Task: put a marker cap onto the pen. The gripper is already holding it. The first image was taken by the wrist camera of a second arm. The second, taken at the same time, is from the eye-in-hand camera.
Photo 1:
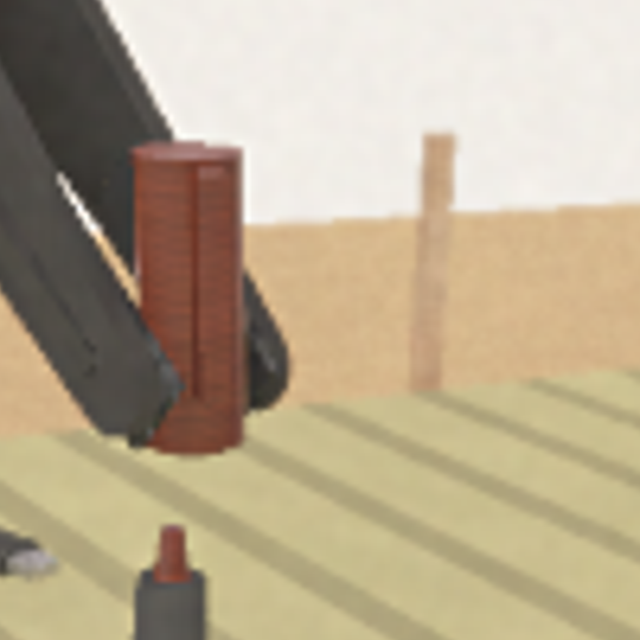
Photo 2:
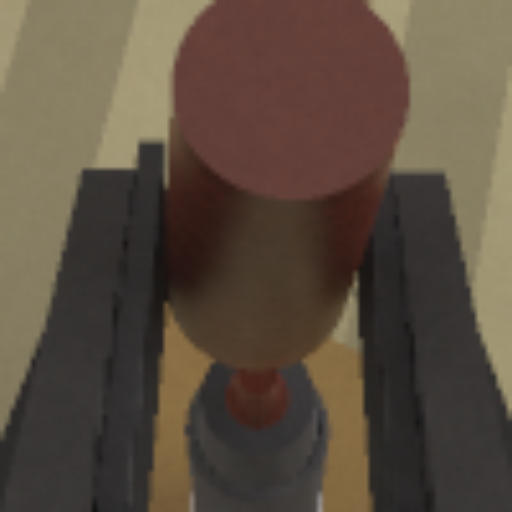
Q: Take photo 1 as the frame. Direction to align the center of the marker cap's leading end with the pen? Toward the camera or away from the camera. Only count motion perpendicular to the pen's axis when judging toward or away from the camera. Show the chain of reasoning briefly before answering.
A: Photo 1: bottom at (193, 441), pen at (172, 527)
Photo 2: bottom at (257, 279), pen at (257, 375)
Let g be the gap along the axis, d the offset away from photo 1's camera, and s the offset to the right in photo 1
s ≈ 2.1 mm
In photo 1 it looks 9.7 mm out along the axis: 0.95 g + 0.31 d = 9.7
In photo 2 it looks 5.9 mm out along the axis: 0.25 g - 0.74 d + 0.62 s = 5.9
Solving: g = 11.0 mm, d = -2.5 mm
Answer: away
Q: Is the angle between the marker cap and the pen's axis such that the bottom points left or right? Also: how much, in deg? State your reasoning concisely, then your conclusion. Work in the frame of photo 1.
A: Bottom at (193, 441)
30 mm back along its center line: (188, 171)
If it were straight, that would be at (199, 170)
The difference has a component of 11.5 px left
At about 9.42 px/mm, that's 11.5 / 9.42 = 1.2 mm
Its rear end leans asin(1.2 / 30) = 2° that way, so its bottom points right
Answer: right, 2°
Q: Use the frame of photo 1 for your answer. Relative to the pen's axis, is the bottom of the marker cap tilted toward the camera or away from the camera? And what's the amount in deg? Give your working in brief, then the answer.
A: If it were straight, the marker cap would be seen about 74° from end-on
It's seen about 73° from end-on
Its rear end leans 74 - 73 = 1° toward the camera, so its bottom points away from the camera
Answer: away, 1°
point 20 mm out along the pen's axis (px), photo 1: (176, 356)
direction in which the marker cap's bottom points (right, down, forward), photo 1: [0.00, 0.94, 0.35]
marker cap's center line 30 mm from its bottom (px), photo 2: (288, 102)
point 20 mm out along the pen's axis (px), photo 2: (257, 287)
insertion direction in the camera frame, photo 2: [0.00, 0.47, 0.88]
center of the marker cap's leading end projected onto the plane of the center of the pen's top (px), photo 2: (256, 327)
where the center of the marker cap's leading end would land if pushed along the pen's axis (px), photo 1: (191, 535)
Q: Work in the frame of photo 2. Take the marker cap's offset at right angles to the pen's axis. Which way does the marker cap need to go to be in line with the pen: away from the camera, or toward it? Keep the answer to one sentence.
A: It needs to go toward the camera.
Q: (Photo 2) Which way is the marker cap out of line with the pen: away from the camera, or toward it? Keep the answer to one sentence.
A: It is out of line away from the camera.
